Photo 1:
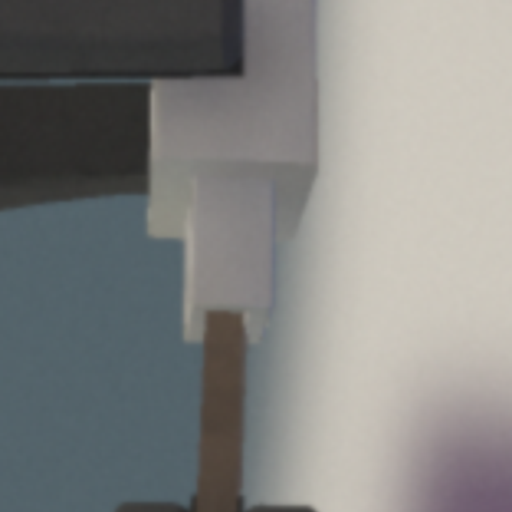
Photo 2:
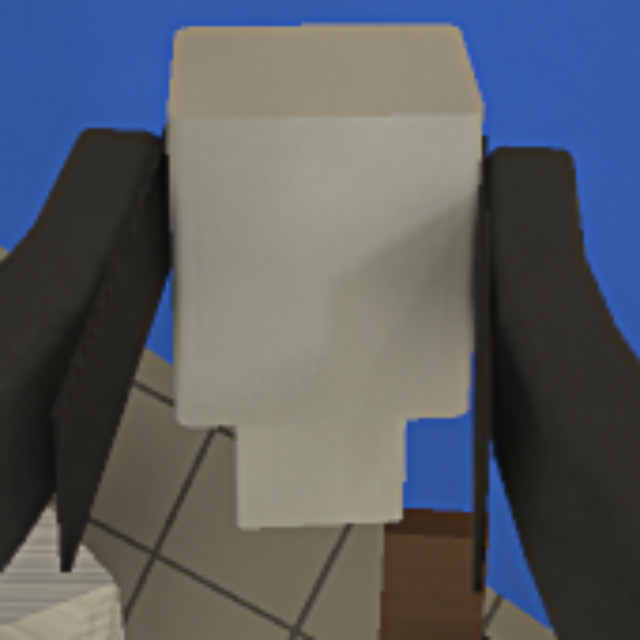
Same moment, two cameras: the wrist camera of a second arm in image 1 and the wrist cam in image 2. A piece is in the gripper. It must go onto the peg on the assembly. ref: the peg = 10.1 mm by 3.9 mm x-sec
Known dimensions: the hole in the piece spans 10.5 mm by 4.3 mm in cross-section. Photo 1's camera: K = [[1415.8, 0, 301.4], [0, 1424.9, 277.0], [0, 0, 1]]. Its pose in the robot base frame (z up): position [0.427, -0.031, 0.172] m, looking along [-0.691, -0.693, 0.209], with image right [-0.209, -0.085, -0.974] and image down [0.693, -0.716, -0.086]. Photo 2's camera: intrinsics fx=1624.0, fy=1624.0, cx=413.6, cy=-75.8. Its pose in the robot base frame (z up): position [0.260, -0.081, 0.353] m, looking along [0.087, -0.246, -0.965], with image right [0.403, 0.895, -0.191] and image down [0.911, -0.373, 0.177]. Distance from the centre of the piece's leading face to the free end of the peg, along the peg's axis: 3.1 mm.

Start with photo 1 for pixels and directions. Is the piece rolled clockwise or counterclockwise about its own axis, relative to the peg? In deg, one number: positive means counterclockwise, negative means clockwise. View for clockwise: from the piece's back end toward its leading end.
7.8
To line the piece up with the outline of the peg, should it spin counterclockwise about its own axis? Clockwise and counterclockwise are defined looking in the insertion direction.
no
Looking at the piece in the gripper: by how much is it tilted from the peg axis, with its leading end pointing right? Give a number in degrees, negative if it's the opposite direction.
1.7
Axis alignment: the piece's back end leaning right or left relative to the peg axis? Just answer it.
left
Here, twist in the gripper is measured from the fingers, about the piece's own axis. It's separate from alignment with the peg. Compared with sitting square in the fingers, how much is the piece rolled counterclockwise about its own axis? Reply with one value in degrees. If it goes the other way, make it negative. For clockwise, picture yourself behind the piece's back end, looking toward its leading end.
7.8
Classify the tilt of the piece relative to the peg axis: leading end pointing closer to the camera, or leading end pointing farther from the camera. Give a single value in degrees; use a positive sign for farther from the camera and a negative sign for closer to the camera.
-1.1
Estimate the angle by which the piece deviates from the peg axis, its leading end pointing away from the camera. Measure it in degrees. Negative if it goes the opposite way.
-1.1
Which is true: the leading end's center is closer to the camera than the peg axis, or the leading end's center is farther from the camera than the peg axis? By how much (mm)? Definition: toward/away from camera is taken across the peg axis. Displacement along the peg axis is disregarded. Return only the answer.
farther, 11.6 mm
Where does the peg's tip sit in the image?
(227, 324)
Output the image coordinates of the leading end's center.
(227, 325)
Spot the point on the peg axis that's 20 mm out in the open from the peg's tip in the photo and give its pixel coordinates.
(234, 151)
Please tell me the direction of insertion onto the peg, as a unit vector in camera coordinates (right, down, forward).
[-0.02, 0.95, -0.30]
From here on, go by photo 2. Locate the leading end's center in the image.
(317, 493)
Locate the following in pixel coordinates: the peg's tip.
(437, 522)
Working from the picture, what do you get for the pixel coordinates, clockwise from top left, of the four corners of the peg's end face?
(386, 506), (488, 512), (489, 539), (384, 533)
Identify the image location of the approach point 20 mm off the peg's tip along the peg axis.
(448, 342)
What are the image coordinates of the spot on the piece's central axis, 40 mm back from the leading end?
(322, 117)
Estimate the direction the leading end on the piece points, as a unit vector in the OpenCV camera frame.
[-0.03, 0.94, 0.34]
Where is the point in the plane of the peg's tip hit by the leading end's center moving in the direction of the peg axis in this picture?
(316, 520)
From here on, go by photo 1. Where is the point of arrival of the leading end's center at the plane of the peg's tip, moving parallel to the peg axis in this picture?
(226, 351)
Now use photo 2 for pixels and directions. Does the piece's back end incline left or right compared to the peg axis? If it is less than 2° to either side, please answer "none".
none
